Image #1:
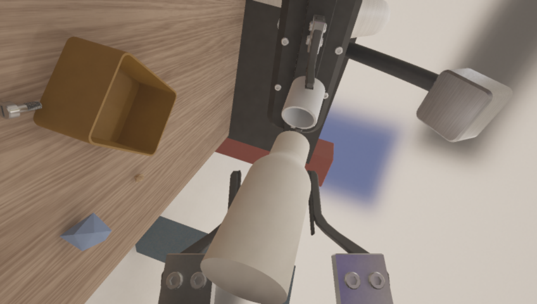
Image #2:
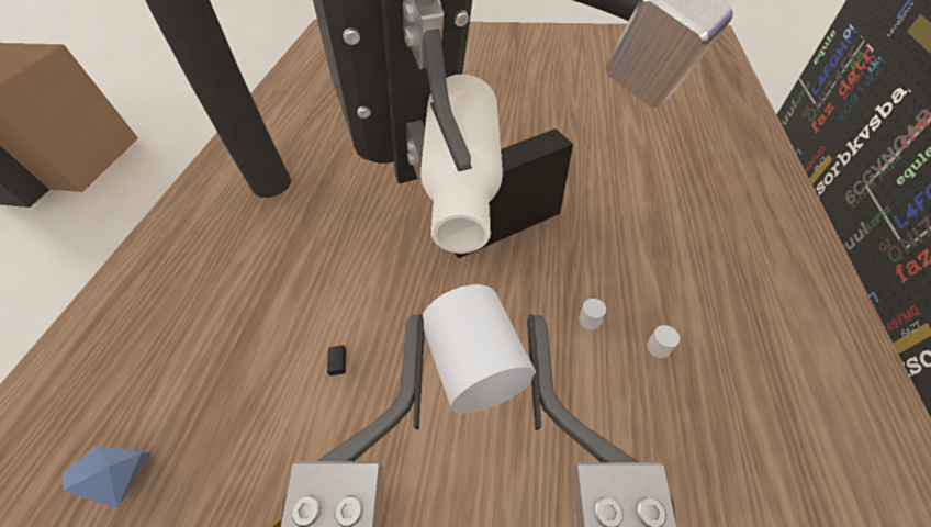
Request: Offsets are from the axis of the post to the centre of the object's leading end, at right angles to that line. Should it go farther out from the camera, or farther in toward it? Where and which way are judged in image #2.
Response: Farther in toward the camera, 1.7 mm.
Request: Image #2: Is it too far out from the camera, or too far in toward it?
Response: Too far out from the camera, 1.7 mm.
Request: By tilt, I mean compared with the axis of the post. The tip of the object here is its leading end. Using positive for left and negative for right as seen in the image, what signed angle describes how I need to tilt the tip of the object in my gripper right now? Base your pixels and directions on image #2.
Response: -20.9°
